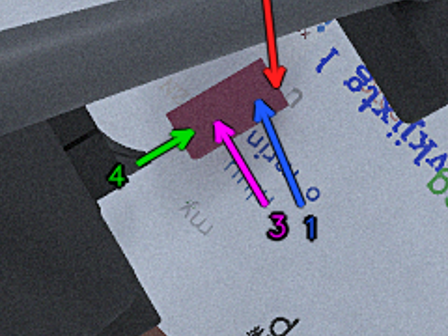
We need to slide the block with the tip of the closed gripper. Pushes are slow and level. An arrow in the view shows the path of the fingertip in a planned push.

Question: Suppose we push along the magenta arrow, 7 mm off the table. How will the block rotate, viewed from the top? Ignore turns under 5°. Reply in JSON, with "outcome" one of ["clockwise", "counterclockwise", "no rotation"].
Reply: {"outcome": "clockwise"}
